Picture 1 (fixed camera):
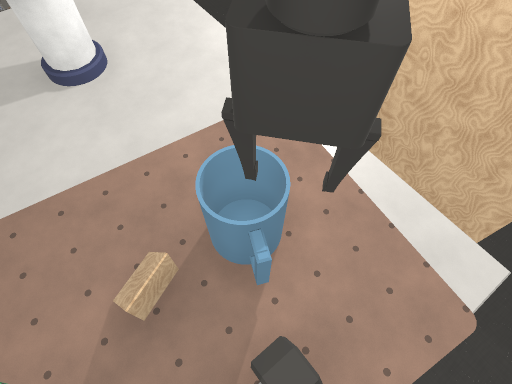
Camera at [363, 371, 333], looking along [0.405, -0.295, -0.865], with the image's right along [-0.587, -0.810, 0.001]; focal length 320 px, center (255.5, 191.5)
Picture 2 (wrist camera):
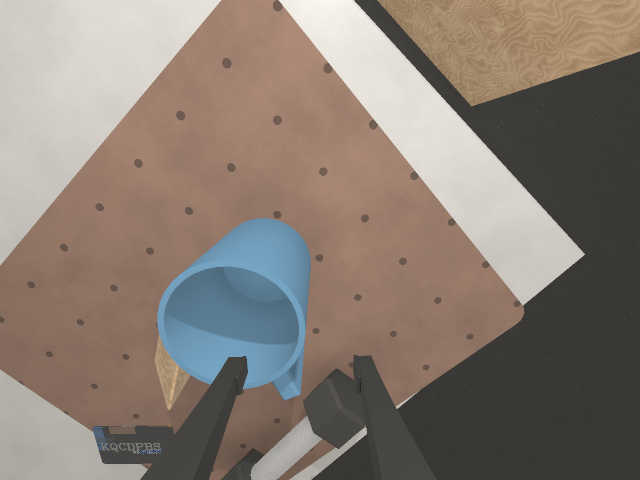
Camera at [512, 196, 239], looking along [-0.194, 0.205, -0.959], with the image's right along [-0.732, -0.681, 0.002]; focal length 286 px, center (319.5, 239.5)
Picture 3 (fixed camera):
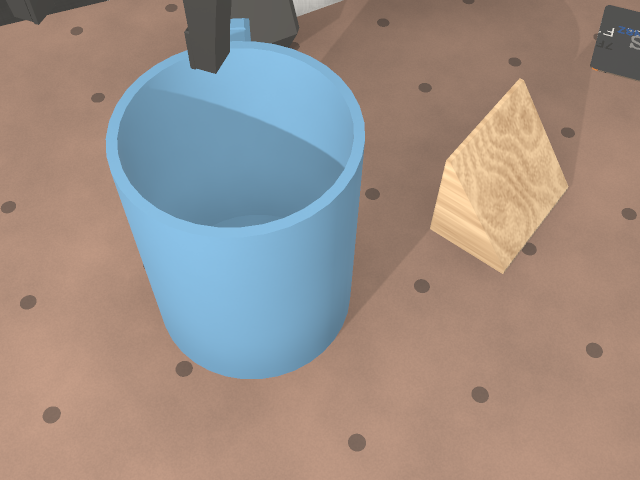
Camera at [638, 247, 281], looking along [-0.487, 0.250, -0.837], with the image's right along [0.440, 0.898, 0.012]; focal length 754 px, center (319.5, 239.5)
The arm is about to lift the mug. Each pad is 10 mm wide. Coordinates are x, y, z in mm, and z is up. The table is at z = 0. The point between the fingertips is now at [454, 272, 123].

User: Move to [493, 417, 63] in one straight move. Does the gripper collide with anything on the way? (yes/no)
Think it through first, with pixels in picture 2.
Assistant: Path of the gripper's tip: [300, 363] to [139, 396]
Height above the table: 123 mm to 63 mm
After 57 mm, a finger hits the mug at [270, 375].
Answer: yes

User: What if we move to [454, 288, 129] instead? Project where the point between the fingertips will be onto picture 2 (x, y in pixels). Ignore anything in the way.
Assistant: [277, 392]

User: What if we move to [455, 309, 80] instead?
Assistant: [265, 351]

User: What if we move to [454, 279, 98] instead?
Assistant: [295, 340]

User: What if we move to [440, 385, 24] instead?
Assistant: [235, 372]
